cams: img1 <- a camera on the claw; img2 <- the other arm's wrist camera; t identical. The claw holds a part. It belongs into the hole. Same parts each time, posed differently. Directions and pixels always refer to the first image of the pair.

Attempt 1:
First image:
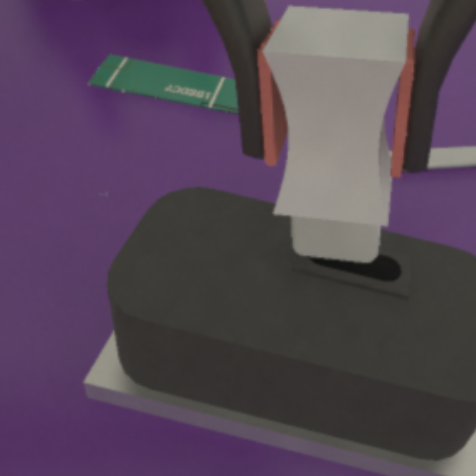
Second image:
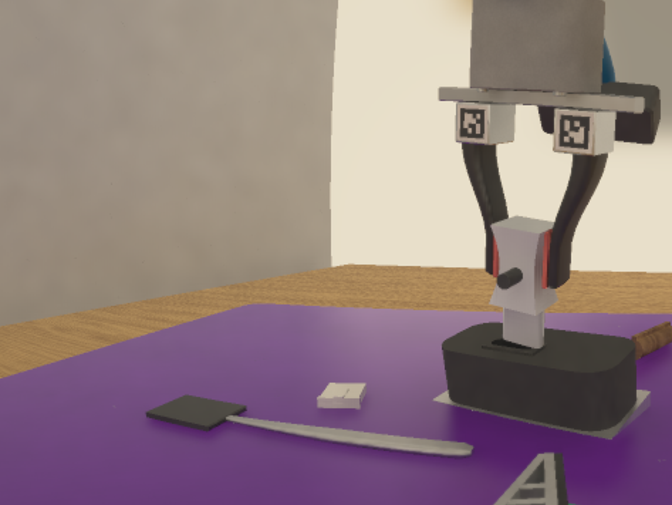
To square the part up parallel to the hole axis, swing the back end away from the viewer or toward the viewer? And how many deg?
0 deg
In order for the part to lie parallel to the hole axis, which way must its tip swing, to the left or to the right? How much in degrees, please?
9 deg left
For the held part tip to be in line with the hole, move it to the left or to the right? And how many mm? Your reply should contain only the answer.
4.9 mm right
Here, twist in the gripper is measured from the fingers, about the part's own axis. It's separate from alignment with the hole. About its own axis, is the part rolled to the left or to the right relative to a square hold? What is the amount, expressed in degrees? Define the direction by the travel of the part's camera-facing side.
0 deg
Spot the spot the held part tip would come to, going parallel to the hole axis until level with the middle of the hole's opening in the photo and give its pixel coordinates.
(333, 255)

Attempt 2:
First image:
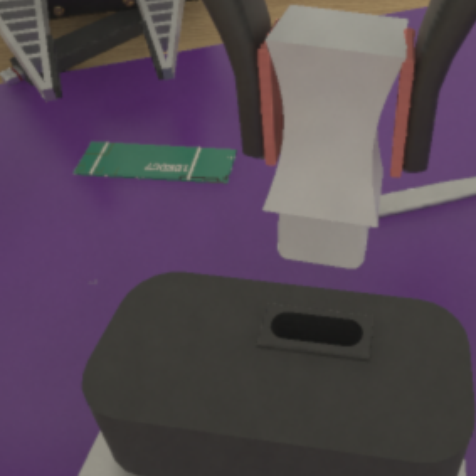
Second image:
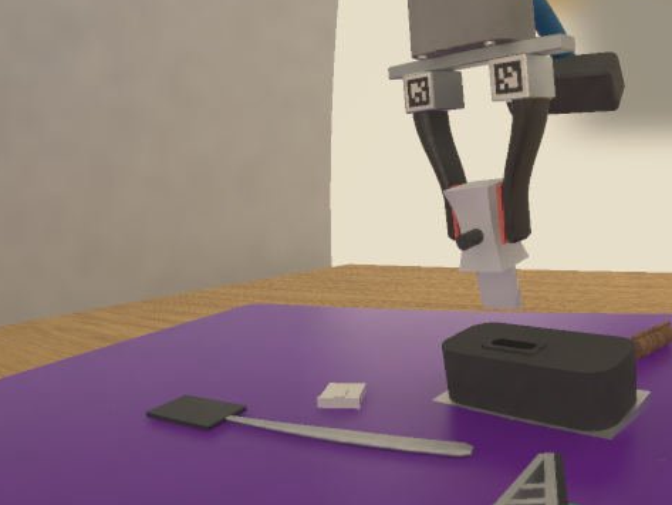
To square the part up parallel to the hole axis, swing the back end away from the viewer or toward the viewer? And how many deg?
4 deg toward
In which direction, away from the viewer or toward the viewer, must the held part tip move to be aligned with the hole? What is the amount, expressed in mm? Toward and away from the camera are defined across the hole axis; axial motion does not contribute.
5.5 mm toward
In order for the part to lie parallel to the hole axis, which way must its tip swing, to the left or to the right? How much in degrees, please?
4 deg right
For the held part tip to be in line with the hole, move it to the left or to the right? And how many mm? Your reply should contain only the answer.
0.9 mm left
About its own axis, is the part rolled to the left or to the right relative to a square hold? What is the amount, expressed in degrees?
0 deg
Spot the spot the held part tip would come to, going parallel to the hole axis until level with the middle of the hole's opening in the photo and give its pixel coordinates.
(320, 310)

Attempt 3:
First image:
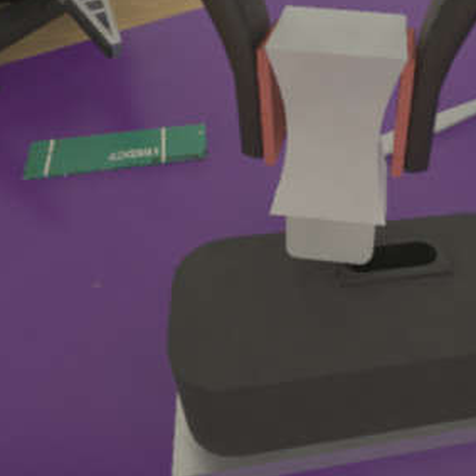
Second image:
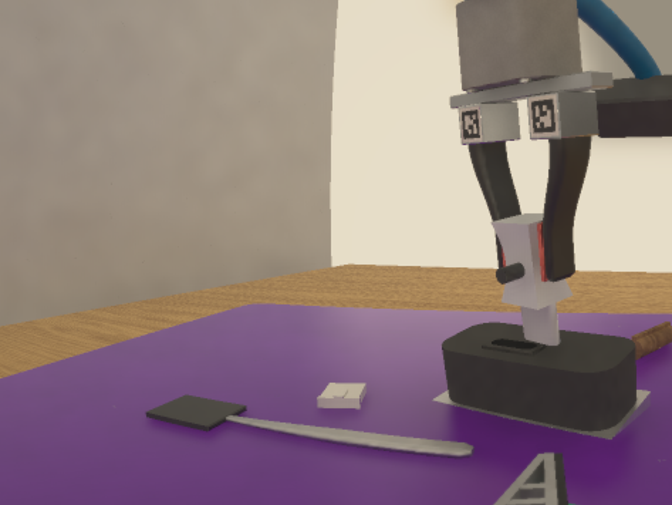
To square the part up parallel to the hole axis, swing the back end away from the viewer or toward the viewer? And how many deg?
2 deg toward
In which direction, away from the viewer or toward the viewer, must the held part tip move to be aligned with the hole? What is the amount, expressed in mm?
3.8 mm away
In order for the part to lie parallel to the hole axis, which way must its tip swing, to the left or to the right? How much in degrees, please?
1 deg right
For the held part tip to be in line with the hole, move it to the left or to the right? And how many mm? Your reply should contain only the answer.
14.8 mm right
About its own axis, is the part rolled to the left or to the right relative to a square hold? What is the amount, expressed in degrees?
2 deg right
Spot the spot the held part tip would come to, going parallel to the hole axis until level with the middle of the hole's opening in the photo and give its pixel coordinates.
(328, 263)
